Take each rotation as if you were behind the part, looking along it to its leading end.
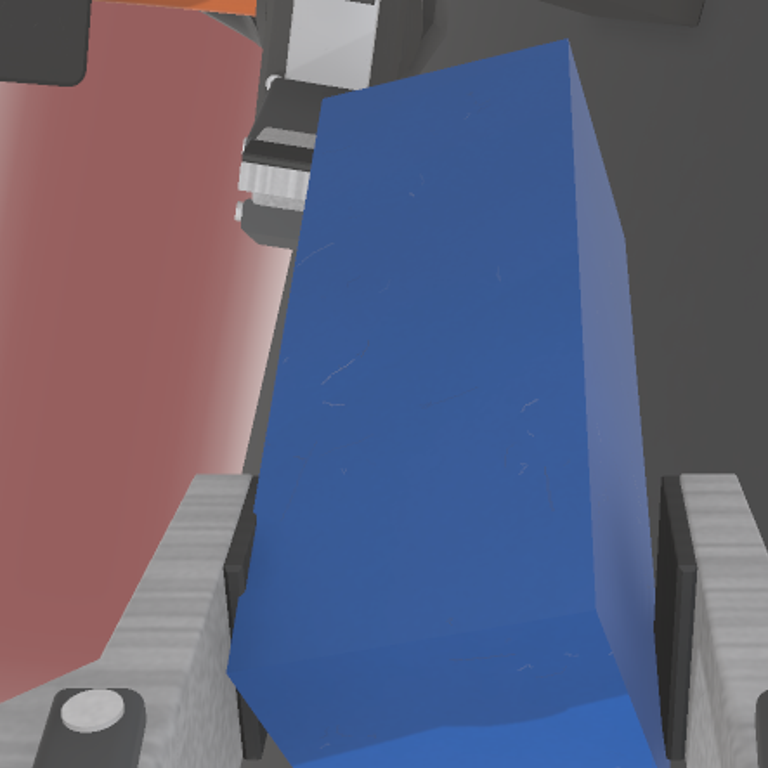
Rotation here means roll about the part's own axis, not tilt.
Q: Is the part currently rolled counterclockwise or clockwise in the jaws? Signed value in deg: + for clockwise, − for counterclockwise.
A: -16

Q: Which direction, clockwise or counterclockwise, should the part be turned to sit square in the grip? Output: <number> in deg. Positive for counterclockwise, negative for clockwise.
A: -16
